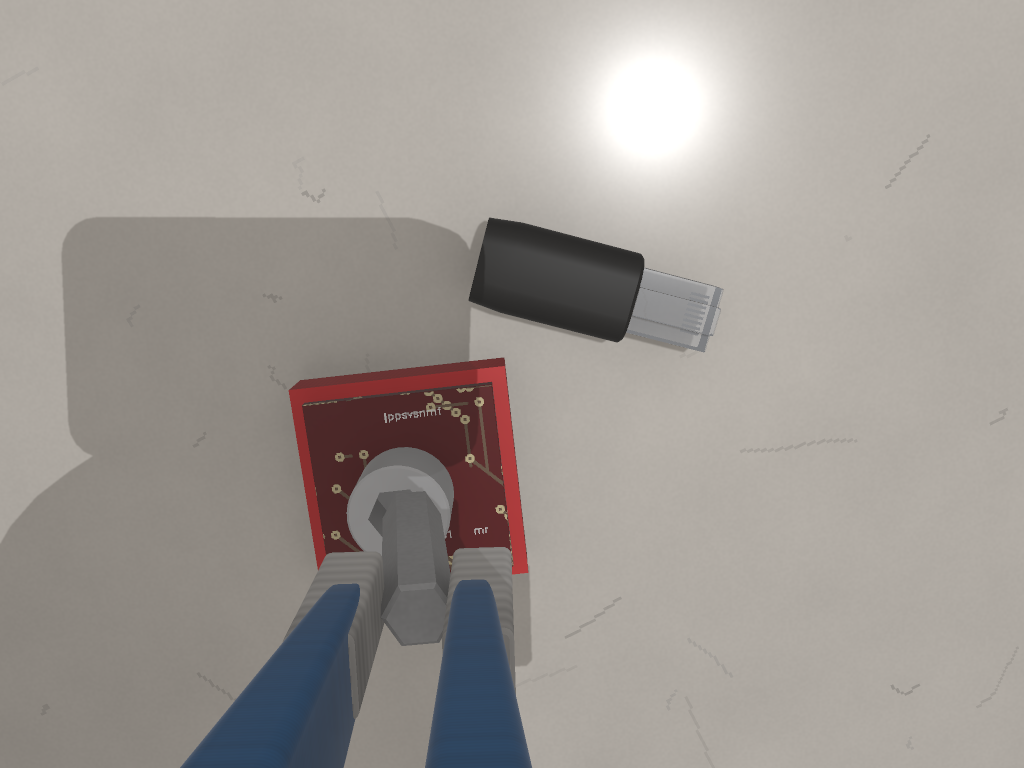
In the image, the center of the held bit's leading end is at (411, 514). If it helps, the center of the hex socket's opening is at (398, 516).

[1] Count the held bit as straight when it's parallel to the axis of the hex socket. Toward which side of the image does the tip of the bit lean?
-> Left
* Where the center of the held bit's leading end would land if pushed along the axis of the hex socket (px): (414, 507)
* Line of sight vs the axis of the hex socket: 20.2°
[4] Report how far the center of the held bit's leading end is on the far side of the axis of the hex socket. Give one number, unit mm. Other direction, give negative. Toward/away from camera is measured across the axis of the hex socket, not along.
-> -2.3
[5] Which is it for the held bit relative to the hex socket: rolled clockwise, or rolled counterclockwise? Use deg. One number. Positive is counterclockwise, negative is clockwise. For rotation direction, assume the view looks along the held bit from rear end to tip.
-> -4.6
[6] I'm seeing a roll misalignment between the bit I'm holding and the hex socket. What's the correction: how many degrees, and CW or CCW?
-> 4.6° CCW
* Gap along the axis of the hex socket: 3.9 mm
